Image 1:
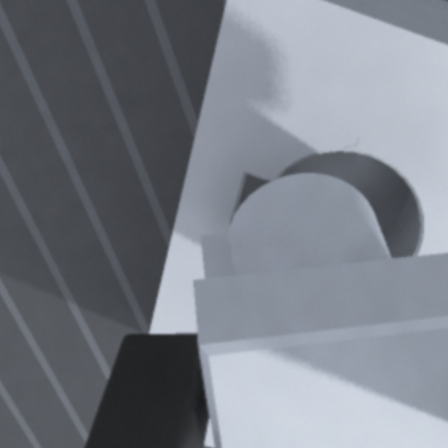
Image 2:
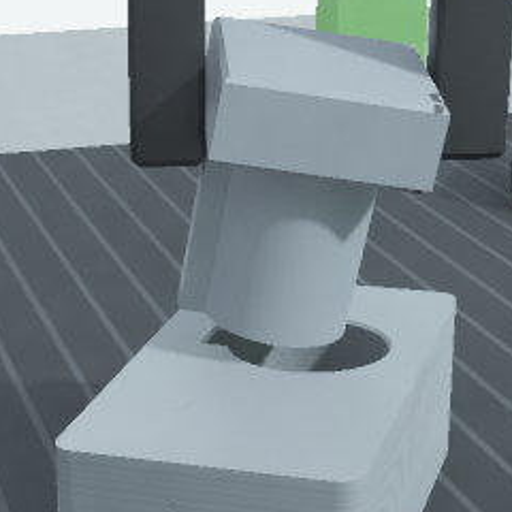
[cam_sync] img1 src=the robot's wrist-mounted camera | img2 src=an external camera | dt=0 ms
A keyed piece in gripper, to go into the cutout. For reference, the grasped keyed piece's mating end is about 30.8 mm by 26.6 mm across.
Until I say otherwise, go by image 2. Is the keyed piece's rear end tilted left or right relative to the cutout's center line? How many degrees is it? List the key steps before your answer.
Tip at (273, 314)
30 mm back along its center line: (305, 159)
If it were straight, that would be at (274, 152)
The difference has a component of 31.0 px right
At about 5.74 px/mm, that's 31.0 / 5.74 = 5.4 mm
Its rear end leans asin(5.4 / 30) = 10° that way, so its tip points left
Final answer: 10 deg right
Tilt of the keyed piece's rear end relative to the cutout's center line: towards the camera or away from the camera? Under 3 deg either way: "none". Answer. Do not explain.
Towards
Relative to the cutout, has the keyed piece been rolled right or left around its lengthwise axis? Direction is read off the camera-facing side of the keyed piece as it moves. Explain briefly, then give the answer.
Across its tip, its midline runs from (189, 302) to (355, 325)
Matched to the cutout, that would run from (193, 292) to (354, 337)
So it's rolled about 19° right
Final answer: Right
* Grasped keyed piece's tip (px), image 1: (303, 242)
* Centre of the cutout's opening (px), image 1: (340, 230)
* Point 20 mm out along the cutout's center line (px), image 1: (341, 287)
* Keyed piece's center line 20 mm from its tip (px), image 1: (321, 312)
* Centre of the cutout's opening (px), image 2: (308, 343)
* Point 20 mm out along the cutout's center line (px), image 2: (311, 238)
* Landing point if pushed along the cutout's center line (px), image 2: (272, 342)
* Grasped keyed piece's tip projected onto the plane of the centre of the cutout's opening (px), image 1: (304, 227)
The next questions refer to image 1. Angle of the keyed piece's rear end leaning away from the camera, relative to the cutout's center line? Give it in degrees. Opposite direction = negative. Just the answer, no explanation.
5
